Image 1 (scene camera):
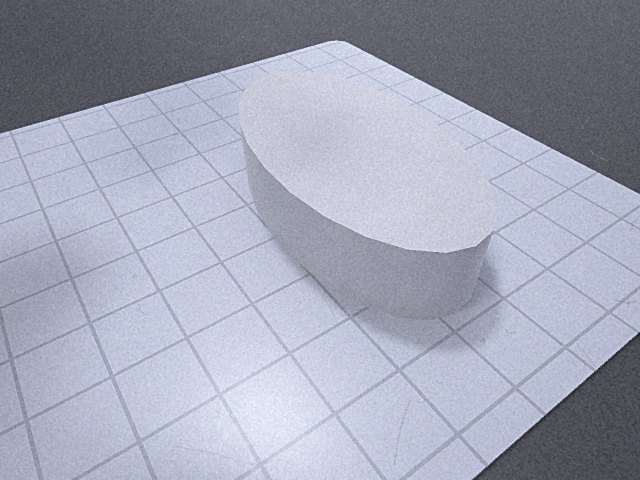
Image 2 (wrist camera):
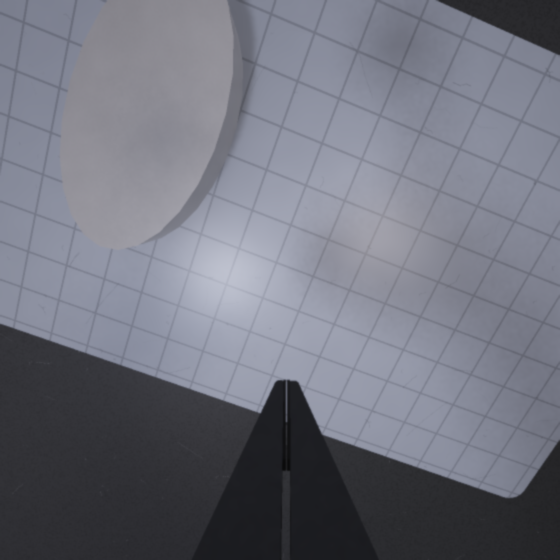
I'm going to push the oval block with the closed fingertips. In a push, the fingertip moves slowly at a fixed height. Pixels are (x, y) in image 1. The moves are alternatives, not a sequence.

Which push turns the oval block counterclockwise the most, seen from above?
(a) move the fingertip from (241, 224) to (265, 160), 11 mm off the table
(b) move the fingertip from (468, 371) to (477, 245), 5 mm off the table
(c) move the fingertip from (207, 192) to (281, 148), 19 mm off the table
(b)

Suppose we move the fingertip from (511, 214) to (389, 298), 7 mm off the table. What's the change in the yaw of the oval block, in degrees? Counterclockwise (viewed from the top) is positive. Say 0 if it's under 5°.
-39

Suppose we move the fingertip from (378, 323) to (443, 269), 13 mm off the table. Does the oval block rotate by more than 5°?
Yes

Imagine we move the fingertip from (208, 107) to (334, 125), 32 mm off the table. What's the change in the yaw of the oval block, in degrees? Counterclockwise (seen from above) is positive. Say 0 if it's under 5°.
-17
